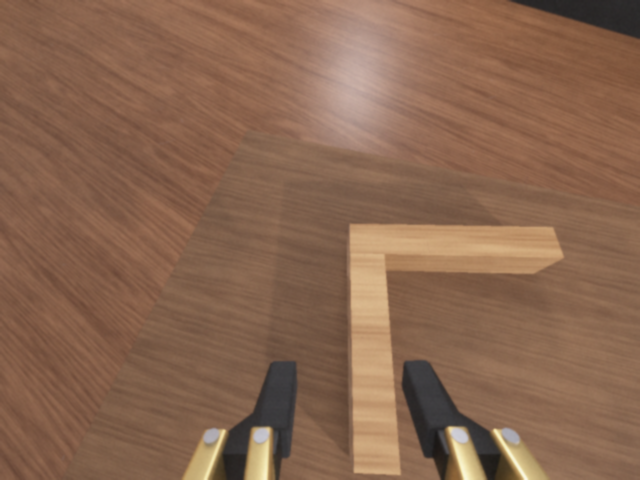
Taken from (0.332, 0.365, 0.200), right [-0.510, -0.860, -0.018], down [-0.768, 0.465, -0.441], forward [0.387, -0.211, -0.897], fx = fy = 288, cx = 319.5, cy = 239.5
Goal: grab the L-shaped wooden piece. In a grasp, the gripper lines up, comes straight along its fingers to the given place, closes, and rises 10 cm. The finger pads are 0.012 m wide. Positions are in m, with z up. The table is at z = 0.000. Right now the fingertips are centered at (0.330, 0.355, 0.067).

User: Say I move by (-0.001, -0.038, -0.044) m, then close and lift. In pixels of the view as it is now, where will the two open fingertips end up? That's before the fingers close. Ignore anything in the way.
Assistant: (360, 341) and (436, 341)

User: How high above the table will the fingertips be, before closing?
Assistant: 0.022 m

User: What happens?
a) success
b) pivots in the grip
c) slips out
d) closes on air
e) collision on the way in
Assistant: e

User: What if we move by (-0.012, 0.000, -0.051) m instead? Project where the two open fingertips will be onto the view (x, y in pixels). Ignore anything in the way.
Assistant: (315, 397) and (394, 397)

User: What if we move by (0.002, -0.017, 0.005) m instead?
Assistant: (330, 347) and (435, 346)

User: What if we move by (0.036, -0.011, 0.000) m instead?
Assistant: (280, 289) and (372, 288)

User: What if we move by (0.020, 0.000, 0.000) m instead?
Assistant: (275, 331) and (373, 330)

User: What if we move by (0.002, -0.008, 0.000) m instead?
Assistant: (310, 360) and (413, 360)

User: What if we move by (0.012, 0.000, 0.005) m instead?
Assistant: (282, 347) and (387, 347)

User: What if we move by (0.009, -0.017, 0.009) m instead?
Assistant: (320, 329) and (426, 328)
